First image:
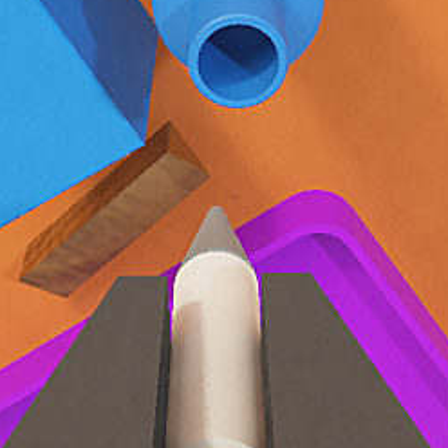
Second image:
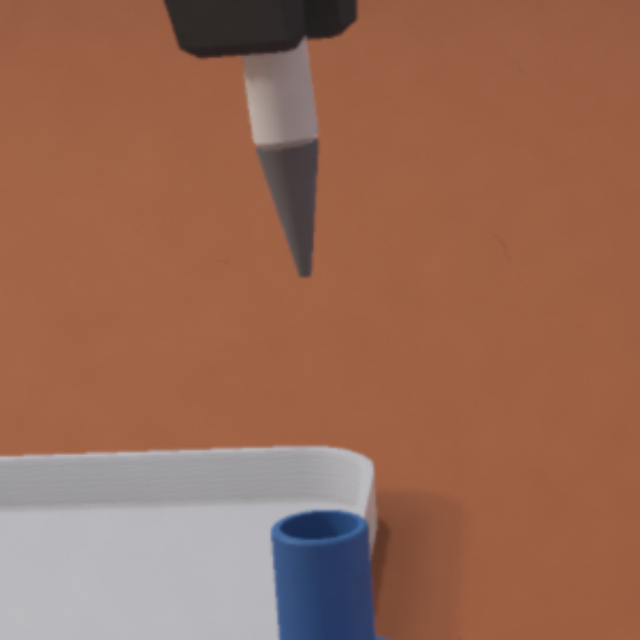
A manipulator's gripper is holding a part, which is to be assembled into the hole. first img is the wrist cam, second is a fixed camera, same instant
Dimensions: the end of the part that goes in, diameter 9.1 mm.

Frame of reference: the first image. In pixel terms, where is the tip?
[216, 212]
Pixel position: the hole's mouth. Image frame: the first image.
[238, 63]
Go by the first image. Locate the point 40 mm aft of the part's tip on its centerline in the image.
[216, 387]
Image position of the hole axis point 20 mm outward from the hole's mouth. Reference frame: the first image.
[238, 124]
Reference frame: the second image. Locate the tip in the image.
[305, 276]
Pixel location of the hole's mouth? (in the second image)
[319, 525]
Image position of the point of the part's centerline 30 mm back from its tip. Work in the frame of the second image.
[276, 66]
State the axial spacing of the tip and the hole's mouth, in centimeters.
3.95 cm
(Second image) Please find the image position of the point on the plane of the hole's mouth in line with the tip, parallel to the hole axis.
[323, 533]
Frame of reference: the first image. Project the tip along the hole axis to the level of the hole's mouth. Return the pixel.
[219, 78]
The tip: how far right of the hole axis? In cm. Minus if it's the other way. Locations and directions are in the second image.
0.05
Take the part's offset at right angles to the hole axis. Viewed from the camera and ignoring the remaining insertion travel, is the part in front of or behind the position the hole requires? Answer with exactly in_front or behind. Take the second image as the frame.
in_front
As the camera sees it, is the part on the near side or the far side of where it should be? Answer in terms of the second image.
the near side
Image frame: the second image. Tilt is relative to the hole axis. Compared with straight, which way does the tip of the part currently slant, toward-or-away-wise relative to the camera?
Toward the camera
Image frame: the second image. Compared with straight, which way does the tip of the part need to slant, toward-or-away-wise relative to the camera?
Away from the camera
